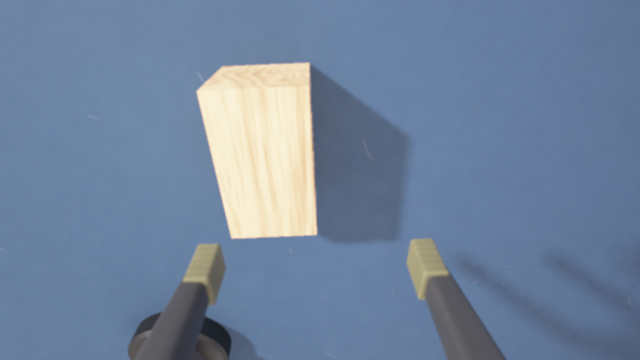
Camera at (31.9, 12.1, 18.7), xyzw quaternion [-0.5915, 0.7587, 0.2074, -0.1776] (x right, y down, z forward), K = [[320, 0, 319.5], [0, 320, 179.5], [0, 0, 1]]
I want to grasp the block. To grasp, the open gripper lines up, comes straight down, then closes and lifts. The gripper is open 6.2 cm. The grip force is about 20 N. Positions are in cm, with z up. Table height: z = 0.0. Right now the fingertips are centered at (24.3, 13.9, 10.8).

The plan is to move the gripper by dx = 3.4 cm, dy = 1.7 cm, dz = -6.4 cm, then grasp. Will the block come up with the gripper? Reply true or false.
true
